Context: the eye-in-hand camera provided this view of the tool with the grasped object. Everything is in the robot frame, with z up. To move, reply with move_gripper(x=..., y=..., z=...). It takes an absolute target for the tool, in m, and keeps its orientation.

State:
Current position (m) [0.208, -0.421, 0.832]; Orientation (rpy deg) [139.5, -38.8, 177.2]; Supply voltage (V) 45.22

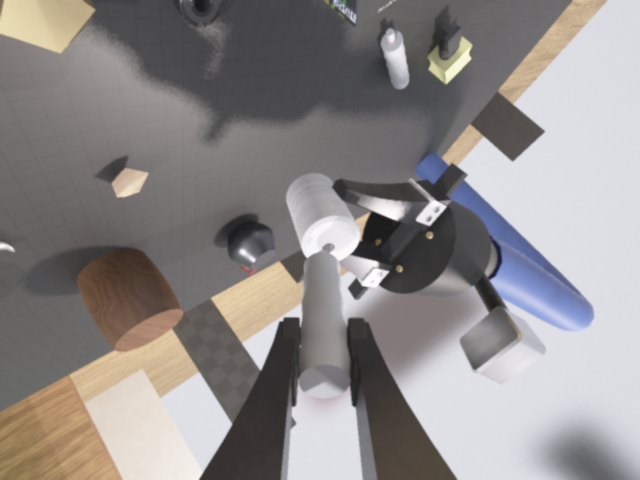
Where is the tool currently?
[0.208, -0.421, 0.832]
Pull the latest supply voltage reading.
45.22 V
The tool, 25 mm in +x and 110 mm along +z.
move_gripper(x=0.233, y=-0.421, z=0.942)
